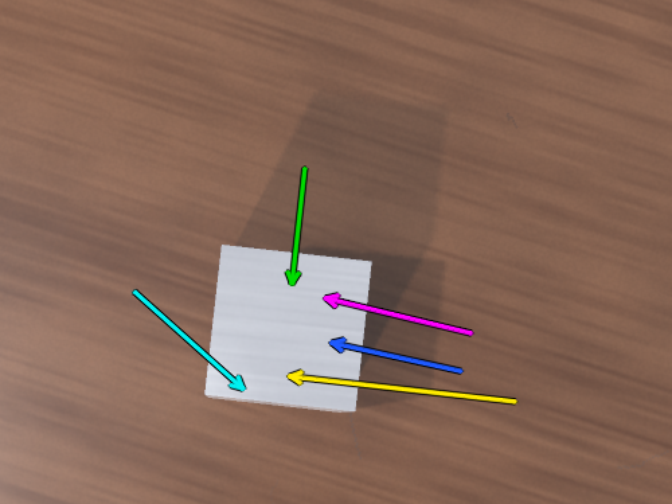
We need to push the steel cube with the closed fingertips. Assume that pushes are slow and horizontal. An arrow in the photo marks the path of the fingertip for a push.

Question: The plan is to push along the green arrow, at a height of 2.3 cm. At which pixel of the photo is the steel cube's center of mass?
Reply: (284, 334)

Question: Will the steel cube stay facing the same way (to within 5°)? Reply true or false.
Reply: true
